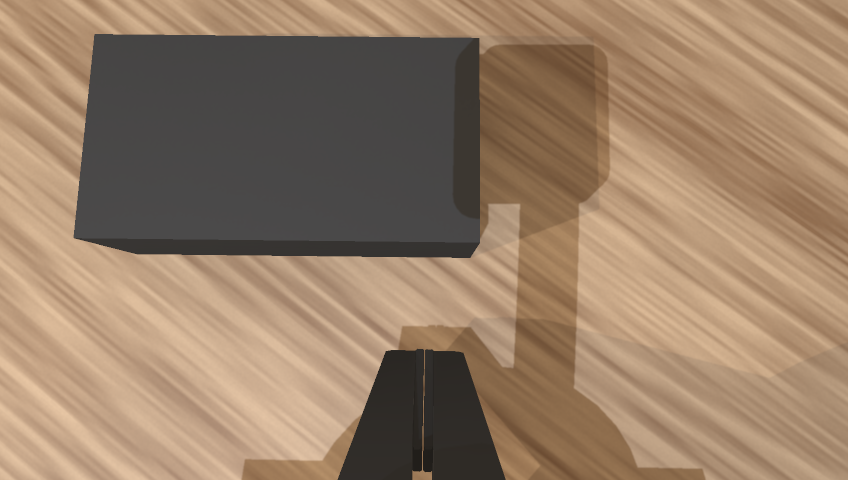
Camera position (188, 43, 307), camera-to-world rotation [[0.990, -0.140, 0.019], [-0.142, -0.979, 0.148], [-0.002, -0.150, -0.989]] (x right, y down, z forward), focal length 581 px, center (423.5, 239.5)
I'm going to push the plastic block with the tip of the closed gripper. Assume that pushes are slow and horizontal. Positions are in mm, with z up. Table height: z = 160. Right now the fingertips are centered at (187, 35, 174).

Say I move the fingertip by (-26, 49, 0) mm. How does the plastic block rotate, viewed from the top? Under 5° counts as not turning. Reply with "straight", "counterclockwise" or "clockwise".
straight
